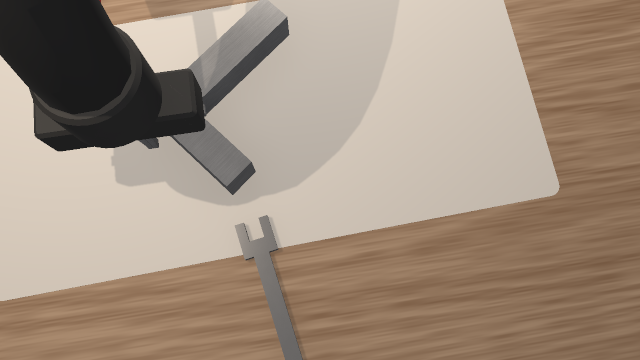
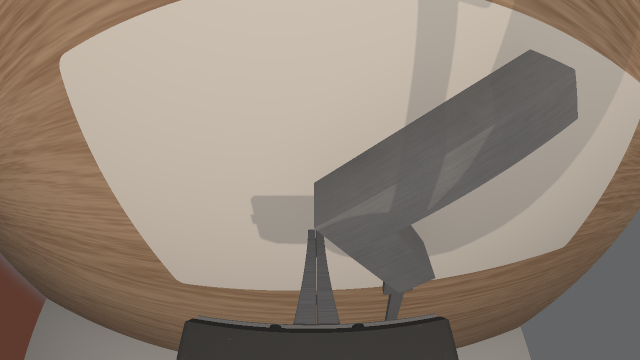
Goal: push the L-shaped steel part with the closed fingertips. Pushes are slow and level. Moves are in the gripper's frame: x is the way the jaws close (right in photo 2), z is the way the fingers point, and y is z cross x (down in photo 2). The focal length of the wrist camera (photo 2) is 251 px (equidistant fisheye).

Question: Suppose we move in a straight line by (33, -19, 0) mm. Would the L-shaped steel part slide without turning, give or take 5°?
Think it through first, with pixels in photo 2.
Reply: The push goes from (315, 232) to (374, 210).
In photo 2, it goes mostly right.
The center of mass is at (430, 188).
The push's line passes through the center of mass.
Pushing right, through the center of mass, slides it with almost no turn.
Answer: Yes.

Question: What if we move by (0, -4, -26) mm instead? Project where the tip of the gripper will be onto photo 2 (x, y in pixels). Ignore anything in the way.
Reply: (316, 265)

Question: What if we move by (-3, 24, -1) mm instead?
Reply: (312, 256)

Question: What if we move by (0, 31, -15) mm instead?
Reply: (316, 278)
